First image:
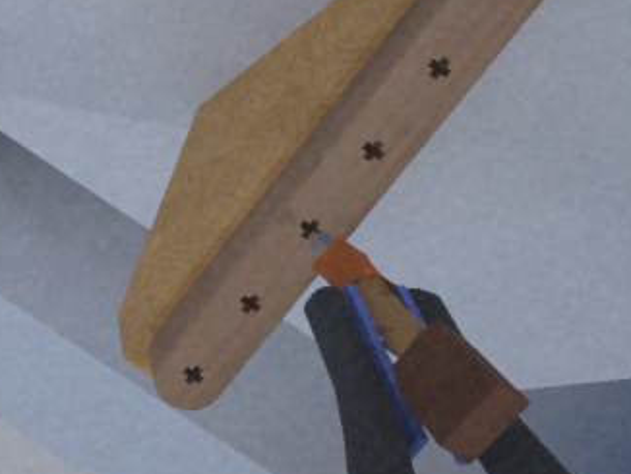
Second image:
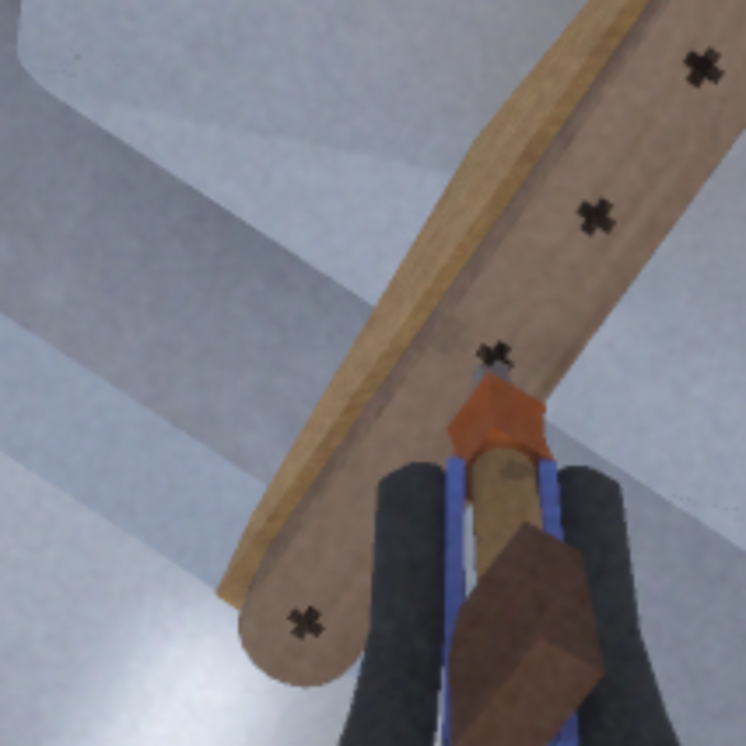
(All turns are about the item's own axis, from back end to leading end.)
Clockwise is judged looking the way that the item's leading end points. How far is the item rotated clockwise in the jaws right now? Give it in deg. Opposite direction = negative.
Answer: 31
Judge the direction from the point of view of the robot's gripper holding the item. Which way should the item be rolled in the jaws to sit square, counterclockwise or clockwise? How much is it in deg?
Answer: counterclockwise, 31 degrees
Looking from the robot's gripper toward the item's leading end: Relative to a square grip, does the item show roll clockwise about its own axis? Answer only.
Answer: yes
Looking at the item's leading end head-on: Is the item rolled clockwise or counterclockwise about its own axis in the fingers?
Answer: counterclockwise
